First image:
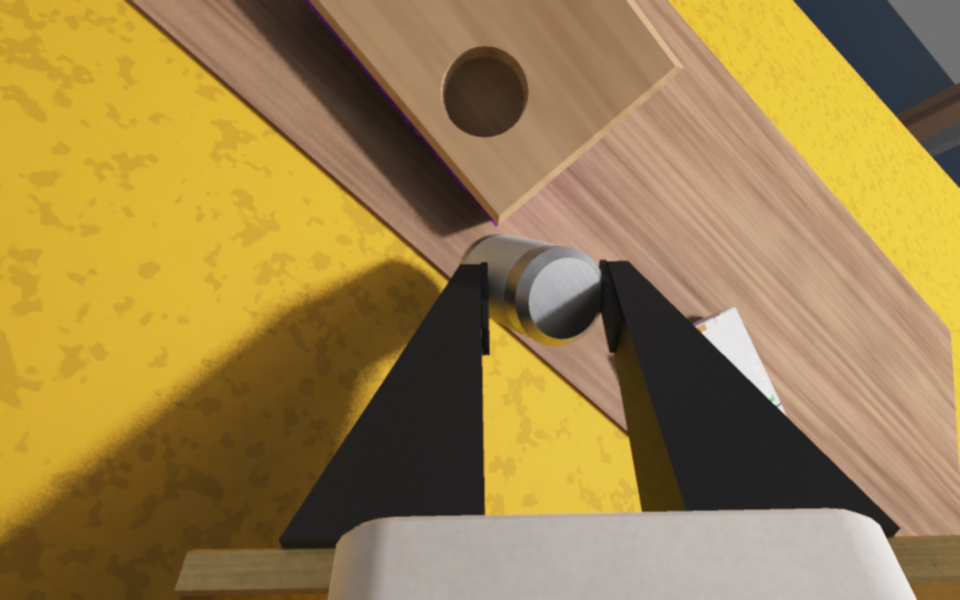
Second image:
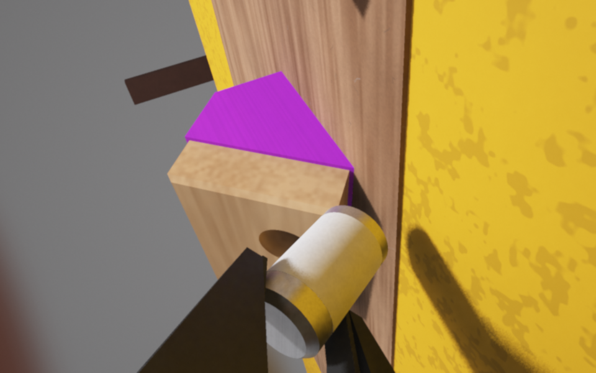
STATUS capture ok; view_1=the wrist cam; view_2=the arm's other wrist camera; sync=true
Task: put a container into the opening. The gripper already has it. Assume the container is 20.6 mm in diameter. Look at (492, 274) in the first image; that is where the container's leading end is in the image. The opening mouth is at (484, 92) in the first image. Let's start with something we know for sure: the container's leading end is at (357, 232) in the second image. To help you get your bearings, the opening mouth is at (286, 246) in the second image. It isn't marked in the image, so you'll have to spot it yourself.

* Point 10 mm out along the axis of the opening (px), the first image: (484, 88)
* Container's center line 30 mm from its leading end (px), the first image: (549, 293)
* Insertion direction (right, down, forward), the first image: [0.00, -0.21, 0.98]
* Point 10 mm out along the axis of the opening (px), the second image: (277, 270)
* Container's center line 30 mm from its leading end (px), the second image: (294, 306)
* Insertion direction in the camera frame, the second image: [0.30, -0.75, 0.59]
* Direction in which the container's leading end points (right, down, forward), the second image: [0.58, -0.50, 0.65]
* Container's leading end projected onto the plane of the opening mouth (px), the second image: (364, 206)
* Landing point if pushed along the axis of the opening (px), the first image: (492, 267)

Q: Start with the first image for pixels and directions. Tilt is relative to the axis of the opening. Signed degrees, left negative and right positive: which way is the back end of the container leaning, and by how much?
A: +22°

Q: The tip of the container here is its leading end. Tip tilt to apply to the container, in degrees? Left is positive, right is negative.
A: -22°

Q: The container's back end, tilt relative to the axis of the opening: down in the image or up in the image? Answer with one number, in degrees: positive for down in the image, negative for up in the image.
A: -2

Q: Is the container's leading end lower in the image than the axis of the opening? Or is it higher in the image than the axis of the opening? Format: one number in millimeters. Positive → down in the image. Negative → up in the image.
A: +44.8

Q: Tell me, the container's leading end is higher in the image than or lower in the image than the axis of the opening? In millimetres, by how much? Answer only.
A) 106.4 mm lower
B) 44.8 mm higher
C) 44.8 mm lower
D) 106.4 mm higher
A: C

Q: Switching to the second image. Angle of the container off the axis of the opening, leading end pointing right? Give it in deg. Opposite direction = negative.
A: +20

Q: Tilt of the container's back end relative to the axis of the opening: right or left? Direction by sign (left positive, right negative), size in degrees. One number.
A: +20
